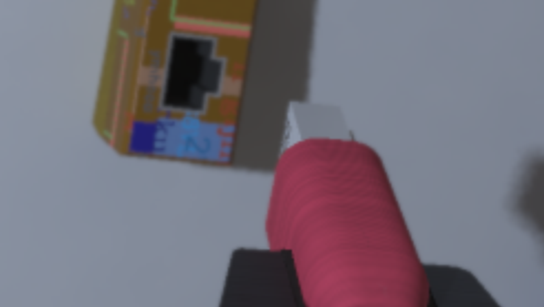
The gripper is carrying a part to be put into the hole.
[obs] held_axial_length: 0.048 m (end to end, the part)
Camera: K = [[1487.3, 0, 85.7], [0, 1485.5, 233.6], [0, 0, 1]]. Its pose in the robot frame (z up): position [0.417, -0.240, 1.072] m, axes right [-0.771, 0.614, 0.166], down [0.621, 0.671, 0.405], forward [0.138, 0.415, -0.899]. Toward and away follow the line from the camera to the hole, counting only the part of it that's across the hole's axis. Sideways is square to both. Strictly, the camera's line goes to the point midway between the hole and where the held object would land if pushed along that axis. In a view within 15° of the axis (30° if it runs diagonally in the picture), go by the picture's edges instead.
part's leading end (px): [306, 142]
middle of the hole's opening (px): [187, 73]
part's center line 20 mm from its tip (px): [329, 217]
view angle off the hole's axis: 17°
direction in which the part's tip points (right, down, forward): [-0.01, -0.51, 0.86]
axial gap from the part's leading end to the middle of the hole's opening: 62.8 mm
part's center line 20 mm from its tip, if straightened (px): [362, 173]
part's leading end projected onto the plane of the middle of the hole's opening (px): [186, 73]
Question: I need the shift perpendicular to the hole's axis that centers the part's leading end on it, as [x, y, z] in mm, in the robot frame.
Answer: [-0.3, 0.1, 0.0]
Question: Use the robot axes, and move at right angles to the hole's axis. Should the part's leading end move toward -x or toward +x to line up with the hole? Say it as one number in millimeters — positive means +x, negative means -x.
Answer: -0.3
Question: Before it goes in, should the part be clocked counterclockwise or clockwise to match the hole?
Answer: clockwise
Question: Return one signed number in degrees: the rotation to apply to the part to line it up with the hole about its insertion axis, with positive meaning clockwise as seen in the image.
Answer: 4
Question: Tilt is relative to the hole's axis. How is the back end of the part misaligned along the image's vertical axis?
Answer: Tilted down
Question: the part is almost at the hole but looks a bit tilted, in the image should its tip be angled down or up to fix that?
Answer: its tip should be angled down.
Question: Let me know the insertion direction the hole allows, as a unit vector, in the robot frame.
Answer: [0.13, 0.11, -0.99]
